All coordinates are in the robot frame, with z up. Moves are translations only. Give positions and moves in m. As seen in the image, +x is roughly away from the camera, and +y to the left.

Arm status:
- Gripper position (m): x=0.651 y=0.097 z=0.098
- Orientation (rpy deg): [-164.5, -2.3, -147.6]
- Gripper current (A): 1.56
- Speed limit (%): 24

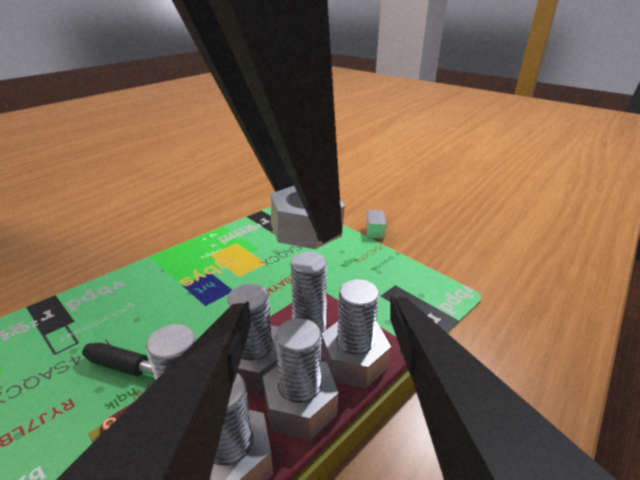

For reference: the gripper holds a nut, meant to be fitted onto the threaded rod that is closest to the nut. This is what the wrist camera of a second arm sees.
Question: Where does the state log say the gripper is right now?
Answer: x=0.651 y=0.097 z=0.098

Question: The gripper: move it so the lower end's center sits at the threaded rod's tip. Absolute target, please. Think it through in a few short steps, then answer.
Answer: Now at x=0.651 y=0.097 z=0.098
Move by x=0.004 y=-0.001 z=-0.021
x: 0.651 + 0.004 = 0.655
y: 0.097 - 0.001 = 0.096
z: 0.098 - 0.021 = 0.077
Answer: x=0.655 y=0.096 z=0.077

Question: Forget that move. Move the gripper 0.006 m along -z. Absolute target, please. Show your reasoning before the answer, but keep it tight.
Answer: Now at x=0.651 y=0.097 z=0.098
Move by x=0.000 y=0.000 z=-0.006
x: 0.651 + 0.000 = 0.651
y: 0.097 + 0.000 = 0.097
z: 0.098 - 0.006 = 0.092
Answer: x=0.651 y=0.097 z=0.092
